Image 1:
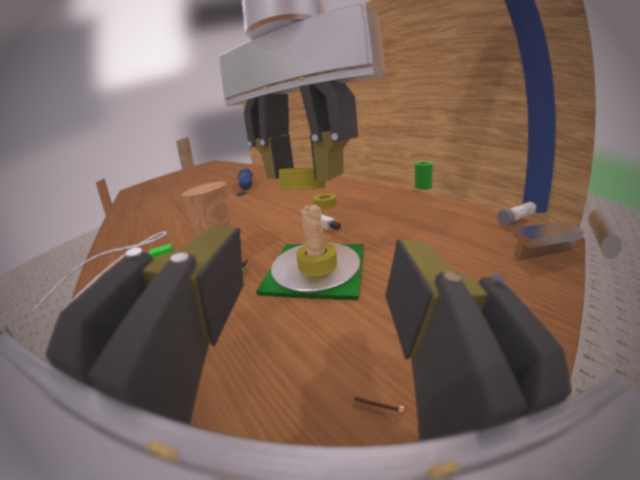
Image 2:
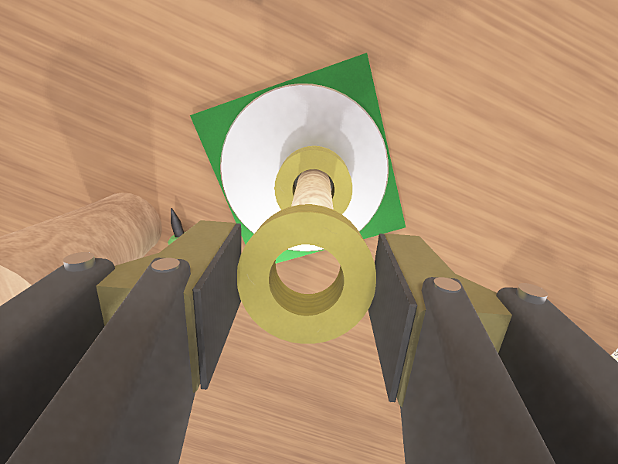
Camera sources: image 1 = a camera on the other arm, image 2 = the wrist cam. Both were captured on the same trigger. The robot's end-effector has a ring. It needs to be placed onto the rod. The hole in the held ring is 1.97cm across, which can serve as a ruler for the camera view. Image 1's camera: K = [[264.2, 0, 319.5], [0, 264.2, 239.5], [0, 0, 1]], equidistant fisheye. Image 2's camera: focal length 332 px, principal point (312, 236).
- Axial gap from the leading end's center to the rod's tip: 19.3 mm
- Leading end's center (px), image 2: (307, 263)
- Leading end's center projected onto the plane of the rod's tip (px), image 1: (305, 210)
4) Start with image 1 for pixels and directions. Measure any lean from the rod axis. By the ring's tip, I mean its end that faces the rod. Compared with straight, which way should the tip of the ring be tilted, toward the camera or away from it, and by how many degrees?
Away from the camera, 8°
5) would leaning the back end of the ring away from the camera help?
no
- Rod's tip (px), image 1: (310, 207)
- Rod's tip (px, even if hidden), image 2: (311, 221)
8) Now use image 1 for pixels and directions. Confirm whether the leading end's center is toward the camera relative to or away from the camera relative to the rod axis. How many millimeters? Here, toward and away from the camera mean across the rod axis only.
Toward, 5.1 mm
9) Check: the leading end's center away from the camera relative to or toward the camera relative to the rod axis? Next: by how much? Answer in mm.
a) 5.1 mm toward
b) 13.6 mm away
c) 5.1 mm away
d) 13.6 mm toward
a
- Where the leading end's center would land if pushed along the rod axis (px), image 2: (309, 238)
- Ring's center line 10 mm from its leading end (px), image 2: (306, 275)
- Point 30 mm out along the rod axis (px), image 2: (308, 260)
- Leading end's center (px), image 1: (302, 187)
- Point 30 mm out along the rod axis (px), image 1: (306, 172)
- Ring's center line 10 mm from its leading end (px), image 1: (302, 174)
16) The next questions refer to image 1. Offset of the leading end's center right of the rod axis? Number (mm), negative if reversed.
-4.1
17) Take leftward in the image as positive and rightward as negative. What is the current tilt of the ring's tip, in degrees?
6°
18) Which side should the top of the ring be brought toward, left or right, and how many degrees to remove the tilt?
Left, 6°
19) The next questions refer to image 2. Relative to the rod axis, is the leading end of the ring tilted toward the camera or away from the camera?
Away
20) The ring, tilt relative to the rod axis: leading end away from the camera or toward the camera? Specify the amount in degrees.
Away, 10°
